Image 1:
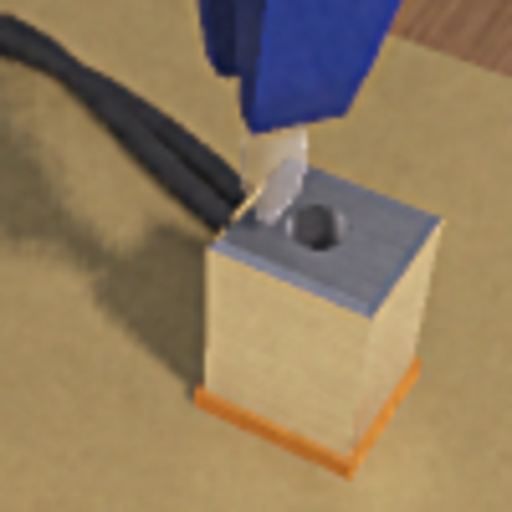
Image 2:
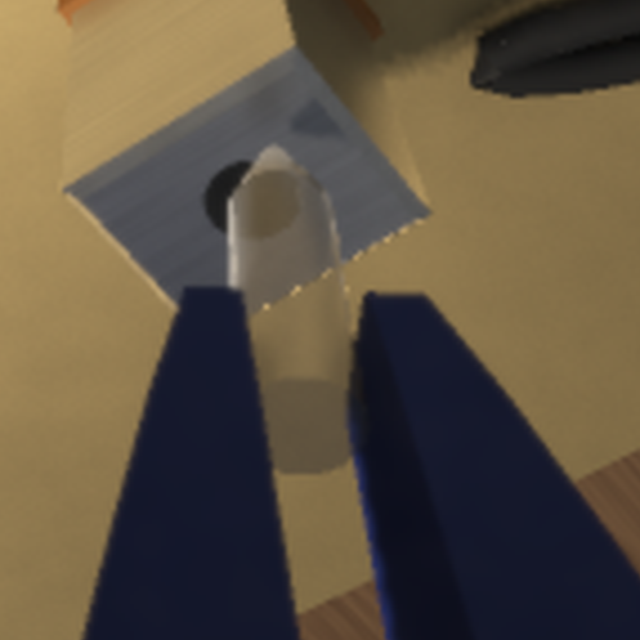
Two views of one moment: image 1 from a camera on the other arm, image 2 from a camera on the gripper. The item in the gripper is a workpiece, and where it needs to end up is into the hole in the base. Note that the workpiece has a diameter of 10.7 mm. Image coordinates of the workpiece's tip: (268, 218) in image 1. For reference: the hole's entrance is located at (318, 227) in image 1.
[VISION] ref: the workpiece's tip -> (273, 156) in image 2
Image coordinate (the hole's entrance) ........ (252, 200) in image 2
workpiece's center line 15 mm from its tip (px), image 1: (273, 155)
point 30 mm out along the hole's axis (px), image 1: (332, 93)
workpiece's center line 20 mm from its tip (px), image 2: (287, 282)
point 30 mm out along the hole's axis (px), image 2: (283, 405)
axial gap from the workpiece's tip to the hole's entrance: 4.4 mm
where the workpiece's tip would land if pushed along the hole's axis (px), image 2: (269, 132)
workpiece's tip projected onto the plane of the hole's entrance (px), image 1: (266, 235)
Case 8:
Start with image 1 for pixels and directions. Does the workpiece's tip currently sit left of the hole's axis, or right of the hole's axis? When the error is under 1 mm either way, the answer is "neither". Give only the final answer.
left
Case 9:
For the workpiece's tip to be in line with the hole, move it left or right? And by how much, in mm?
9.0 mm right
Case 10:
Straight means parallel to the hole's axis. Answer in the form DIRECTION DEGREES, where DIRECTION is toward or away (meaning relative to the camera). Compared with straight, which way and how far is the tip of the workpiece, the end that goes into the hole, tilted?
away 3
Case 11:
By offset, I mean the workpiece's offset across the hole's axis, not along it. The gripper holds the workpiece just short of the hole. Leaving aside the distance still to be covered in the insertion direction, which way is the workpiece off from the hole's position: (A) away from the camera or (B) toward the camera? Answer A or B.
B
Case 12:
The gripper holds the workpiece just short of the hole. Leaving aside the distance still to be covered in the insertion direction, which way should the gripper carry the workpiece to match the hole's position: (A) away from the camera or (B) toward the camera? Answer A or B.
A
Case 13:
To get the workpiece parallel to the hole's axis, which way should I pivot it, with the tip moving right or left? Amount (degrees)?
1° right
